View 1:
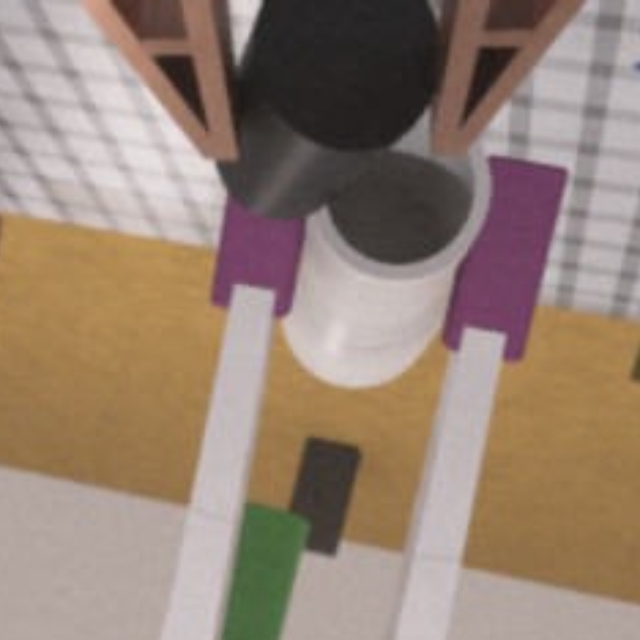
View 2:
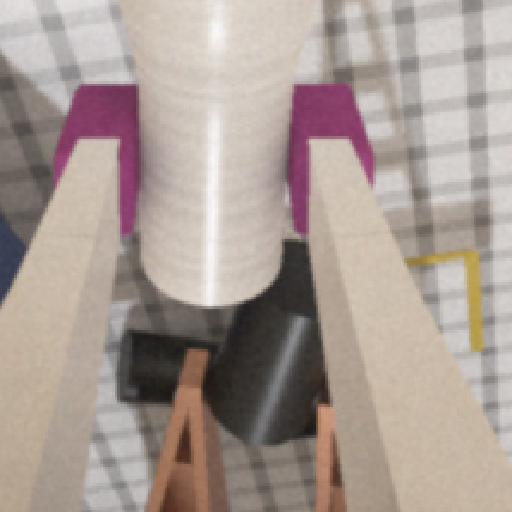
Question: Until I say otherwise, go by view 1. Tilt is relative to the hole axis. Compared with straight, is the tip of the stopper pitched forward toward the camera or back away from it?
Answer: The tip is pitched forward toward the camera.
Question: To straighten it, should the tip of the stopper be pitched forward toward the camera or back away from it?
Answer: The tip should be pitched back away from the camera.
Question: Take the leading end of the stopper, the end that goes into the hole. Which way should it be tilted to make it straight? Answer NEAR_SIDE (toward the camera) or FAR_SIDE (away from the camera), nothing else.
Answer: FAR_SIDE
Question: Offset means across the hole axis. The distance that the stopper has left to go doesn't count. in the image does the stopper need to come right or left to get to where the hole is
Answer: right
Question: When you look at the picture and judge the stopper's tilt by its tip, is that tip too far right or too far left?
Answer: The tip is too far left.
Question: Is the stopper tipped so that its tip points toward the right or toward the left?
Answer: Its tip points toward the left.
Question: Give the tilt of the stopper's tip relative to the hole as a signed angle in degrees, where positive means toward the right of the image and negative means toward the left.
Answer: -12°
